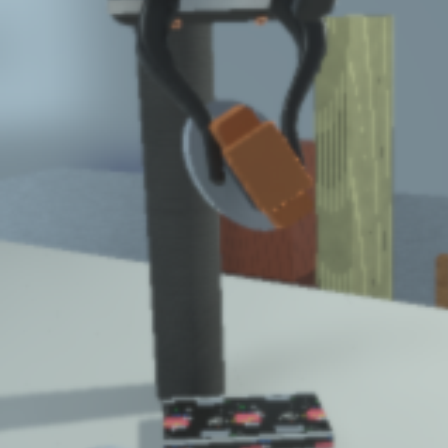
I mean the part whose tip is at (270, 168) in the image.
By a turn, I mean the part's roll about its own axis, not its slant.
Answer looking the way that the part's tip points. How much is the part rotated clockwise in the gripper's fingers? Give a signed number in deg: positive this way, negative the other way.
30
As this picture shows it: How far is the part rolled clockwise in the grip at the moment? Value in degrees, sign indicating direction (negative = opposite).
-30
